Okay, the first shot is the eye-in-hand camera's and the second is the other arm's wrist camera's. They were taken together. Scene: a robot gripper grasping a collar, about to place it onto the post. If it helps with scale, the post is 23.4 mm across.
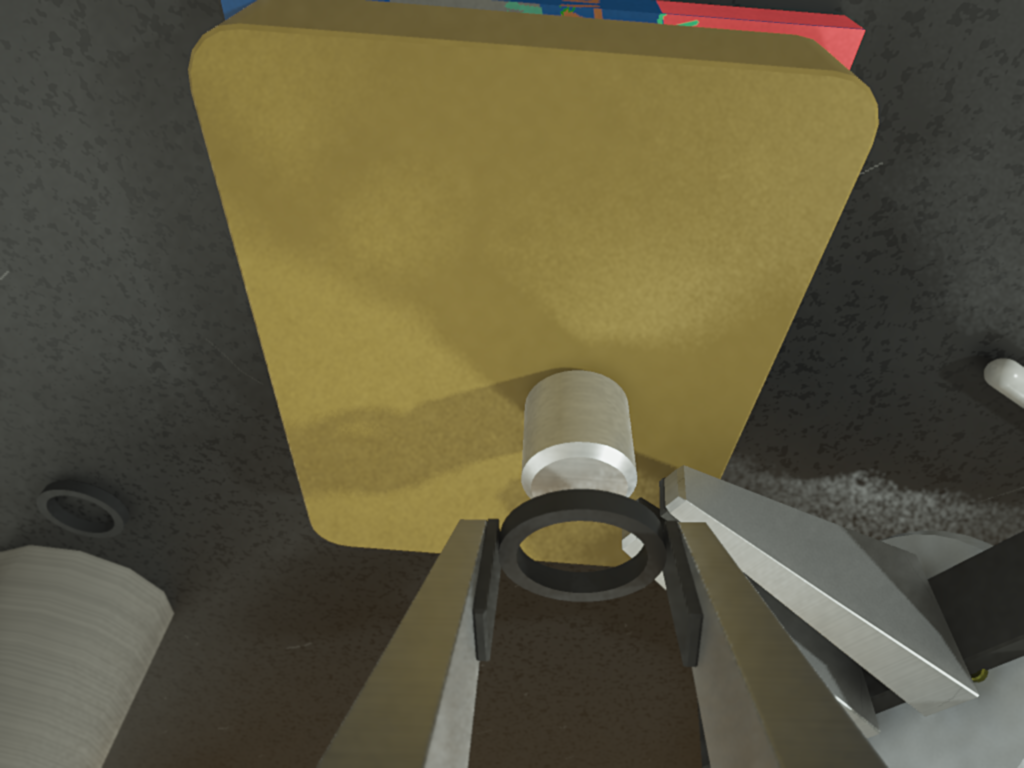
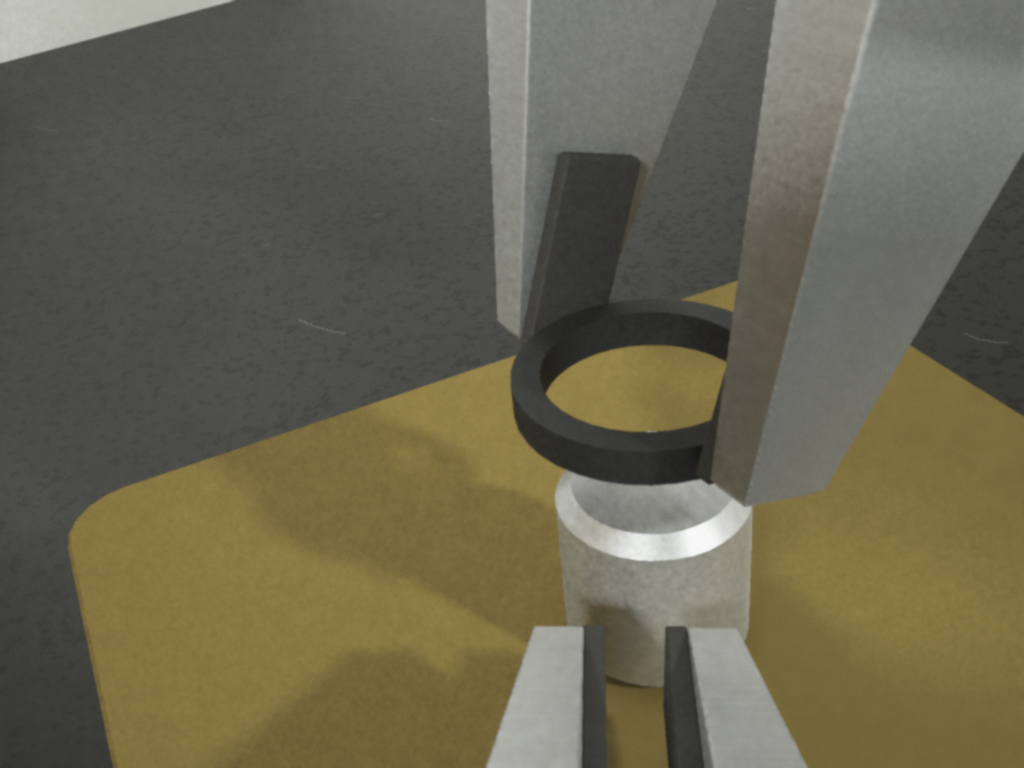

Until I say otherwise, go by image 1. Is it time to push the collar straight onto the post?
Yes. It's lined up and straight, so slide it straight on.
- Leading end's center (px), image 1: (580, 538)
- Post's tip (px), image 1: (579, 488)
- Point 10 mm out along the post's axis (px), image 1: (580, 531)
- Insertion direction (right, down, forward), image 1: [0.05, -0.68, 0.73]
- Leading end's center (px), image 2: (648, 401)
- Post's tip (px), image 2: (652, 479)
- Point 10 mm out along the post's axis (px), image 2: (650, 410)
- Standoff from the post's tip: 11 mm
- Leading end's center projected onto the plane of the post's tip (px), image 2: (650, 480)
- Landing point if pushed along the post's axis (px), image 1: (579, 489)
